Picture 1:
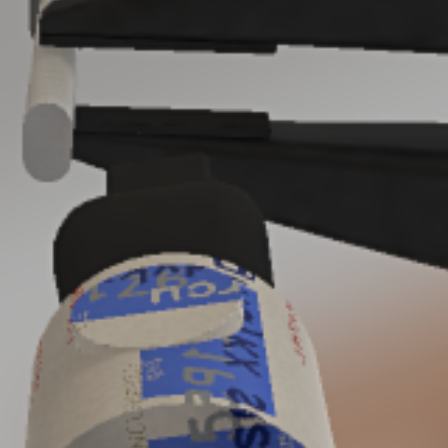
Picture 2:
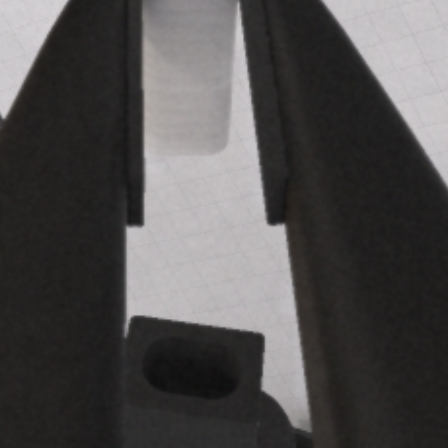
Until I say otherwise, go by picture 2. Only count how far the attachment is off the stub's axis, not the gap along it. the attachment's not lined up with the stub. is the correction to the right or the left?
to the left
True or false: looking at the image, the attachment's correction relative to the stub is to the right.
False
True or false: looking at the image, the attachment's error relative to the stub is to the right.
True
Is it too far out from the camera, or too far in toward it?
Too far in toward the camera, 17 mm.
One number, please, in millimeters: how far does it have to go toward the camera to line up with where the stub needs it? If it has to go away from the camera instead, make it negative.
-17 mm
